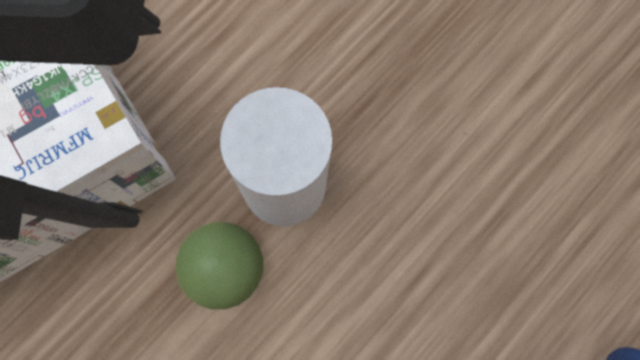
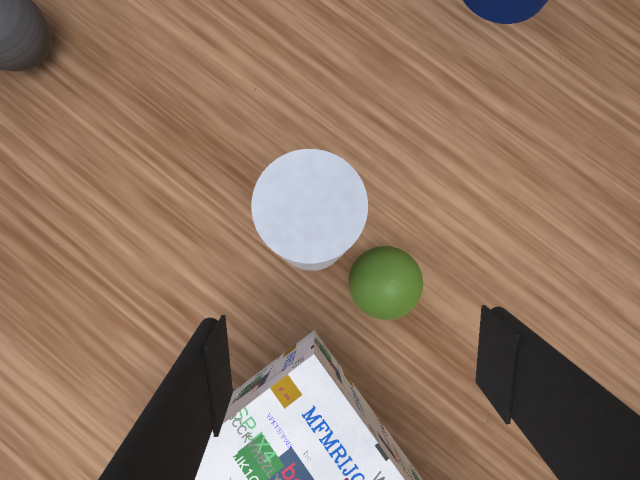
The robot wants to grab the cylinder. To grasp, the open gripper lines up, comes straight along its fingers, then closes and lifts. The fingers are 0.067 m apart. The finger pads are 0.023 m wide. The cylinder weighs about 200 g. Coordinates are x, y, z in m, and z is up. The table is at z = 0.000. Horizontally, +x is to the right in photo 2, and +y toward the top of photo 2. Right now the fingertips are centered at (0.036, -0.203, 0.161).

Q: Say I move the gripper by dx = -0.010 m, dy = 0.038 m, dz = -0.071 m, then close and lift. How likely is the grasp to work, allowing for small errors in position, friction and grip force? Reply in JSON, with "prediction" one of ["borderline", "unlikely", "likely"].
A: {"prediction": "likely"}

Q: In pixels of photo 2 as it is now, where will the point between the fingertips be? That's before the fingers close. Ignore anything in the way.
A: (315, 240)

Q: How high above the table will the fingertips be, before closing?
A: 0.089 m

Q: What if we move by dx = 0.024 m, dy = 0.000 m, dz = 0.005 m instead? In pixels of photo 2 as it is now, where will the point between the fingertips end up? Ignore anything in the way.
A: (449, 352)

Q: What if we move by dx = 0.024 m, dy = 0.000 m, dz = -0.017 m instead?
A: (423, 339)

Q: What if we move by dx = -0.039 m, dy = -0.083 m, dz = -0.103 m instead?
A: (261, 474)

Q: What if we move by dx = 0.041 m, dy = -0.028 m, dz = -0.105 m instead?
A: (408, 365)
